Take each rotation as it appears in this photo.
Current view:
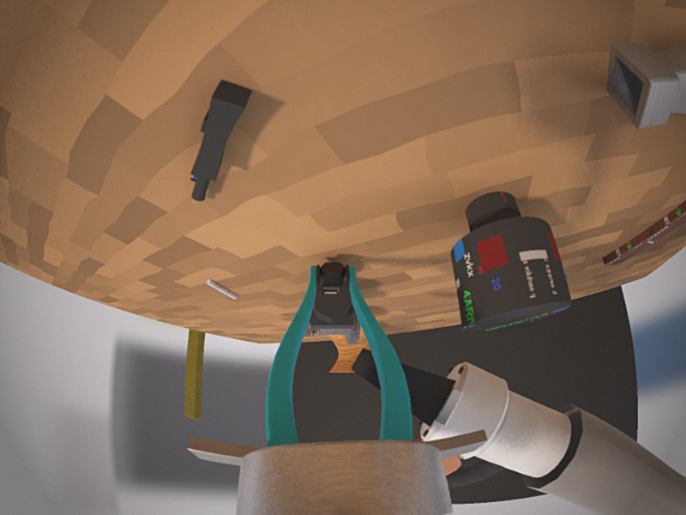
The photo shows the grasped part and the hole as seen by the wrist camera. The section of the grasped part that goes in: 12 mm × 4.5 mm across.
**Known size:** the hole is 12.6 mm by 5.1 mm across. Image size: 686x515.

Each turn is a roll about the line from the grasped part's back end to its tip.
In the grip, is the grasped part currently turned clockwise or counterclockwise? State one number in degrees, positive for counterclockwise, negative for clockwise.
0
